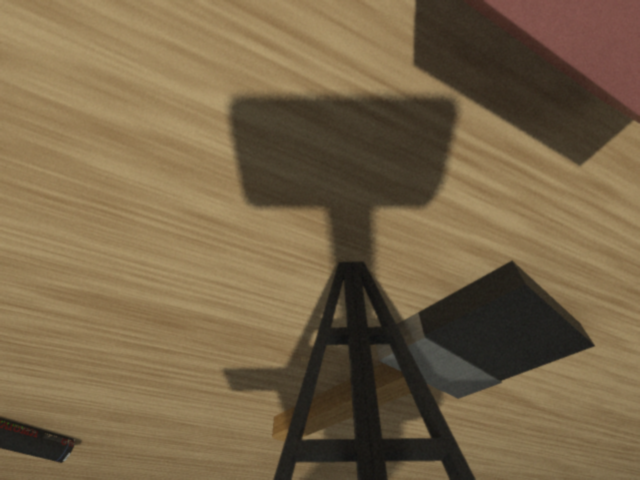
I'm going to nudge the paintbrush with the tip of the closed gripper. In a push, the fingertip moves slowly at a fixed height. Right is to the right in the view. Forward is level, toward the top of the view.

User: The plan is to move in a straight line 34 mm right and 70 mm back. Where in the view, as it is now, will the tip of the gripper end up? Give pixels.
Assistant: (409, 359)

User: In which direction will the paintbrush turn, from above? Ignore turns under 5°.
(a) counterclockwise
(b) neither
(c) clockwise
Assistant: b
